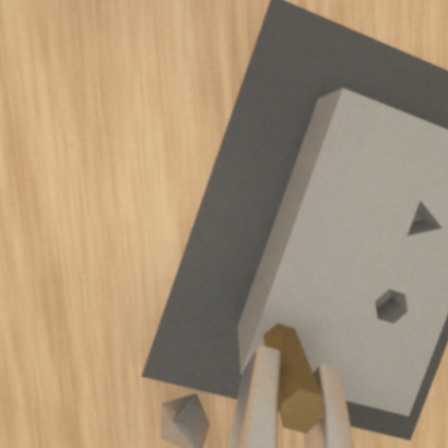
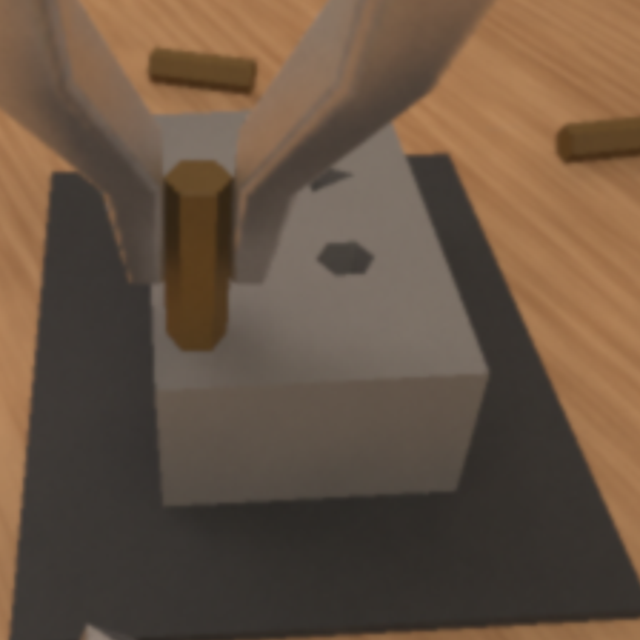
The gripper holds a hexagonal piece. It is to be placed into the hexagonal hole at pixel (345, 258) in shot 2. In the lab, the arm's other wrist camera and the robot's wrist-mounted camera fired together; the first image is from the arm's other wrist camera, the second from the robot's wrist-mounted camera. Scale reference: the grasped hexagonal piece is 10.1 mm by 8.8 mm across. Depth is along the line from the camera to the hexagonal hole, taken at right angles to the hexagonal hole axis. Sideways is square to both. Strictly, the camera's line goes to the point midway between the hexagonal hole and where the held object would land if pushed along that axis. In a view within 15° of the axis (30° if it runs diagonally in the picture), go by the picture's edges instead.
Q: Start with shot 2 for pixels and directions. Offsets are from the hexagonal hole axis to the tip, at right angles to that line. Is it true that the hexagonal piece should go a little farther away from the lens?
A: Yes
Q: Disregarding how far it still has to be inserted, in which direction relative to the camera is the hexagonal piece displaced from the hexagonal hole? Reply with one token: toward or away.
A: toward
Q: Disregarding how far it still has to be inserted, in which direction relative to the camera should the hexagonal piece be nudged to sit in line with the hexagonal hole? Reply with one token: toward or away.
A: away
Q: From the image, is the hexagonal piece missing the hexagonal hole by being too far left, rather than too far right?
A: Yes
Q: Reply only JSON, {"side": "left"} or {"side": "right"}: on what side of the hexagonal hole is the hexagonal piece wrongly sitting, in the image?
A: {"side": "left"}
